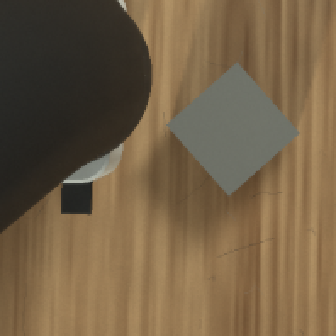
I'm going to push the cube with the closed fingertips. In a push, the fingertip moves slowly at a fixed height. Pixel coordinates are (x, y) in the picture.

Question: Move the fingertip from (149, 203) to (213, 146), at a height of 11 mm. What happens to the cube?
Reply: It slides along with almost no turn.
